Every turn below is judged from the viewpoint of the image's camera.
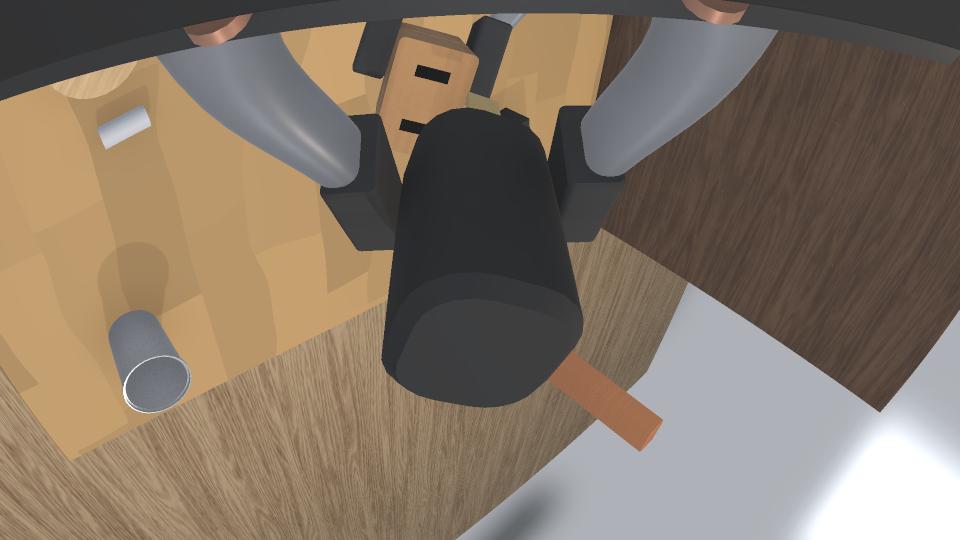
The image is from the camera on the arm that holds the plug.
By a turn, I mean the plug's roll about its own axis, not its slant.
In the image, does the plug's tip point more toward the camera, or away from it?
Away
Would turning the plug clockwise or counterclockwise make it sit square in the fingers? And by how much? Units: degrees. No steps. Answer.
Counterclockwise, 23°
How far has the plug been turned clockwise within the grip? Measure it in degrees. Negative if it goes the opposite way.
+23
